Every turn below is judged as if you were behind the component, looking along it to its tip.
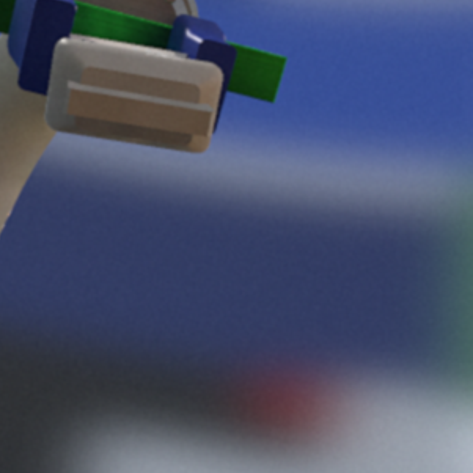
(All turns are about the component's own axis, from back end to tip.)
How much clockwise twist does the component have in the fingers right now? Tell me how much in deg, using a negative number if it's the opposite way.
5
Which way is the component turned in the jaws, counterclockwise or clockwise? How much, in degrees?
Clockwise, 5°
